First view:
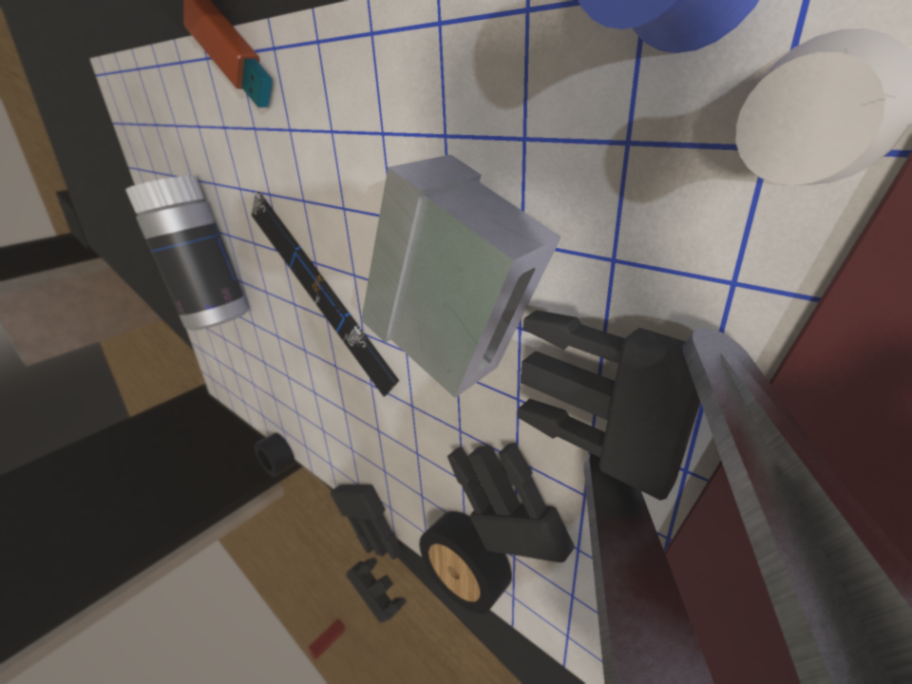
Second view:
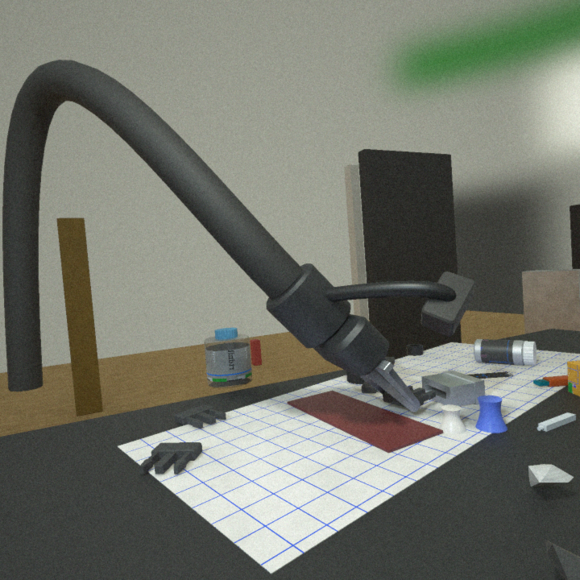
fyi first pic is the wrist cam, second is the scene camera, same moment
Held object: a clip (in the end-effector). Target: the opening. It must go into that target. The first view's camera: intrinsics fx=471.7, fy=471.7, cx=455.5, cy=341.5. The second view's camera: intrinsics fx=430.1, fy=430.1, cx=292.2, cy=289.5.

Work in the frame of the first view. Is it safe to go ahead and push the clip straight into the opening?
No. Swing the clip's back end 16° toward the bottom of the picture and 14° away from the viewer, pivoting on its leading end. Shift the clip 5.2 mm toward the top of the picture and 3.9 mm toward the viewer. Then slide it straight in.
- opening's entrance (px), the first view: (503, 323)
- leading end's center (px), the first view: (526, 366)
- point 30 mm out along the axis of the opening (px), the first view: (590, 392)
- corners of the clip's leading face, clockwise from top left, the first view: (523, 318), (537, 309), (529, 407), (516, 418)
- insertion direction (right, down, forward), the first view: [-0.71, -0.61, 0.35]
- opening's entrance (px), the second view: (435, 391)
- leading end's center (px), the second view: (422, 391)
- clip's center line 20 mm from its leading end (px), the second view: (411, 395)
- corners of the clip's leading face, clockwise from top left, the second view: (410, 385), (435, 390), (435, 396), (410, 391)
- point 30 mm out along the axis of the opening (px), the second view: (411, 395)
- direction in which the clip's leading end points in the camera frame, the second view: [0.79, -0.10, 0.61]
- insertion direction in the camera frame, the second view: [0.96, -0.08, 0.28]
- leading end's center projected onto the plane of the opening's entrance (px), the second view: (432, 389)
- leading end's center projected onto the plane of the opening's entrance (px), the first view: (495, 340)
